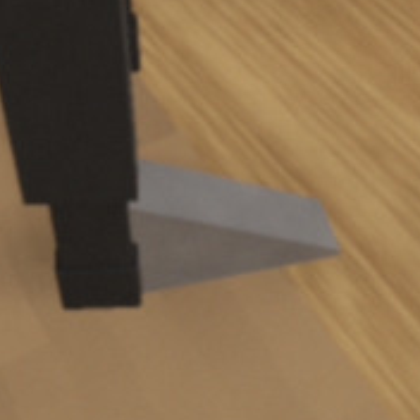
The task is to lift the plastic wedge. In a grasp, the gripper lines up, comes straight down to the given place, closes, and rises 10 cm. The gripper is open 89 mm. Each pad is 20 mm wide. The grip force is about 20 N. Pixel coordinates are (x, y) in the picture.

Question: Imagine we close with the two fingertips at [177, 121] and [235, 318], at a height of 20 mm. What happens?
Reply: It's held firmly, and lifts cleanly.
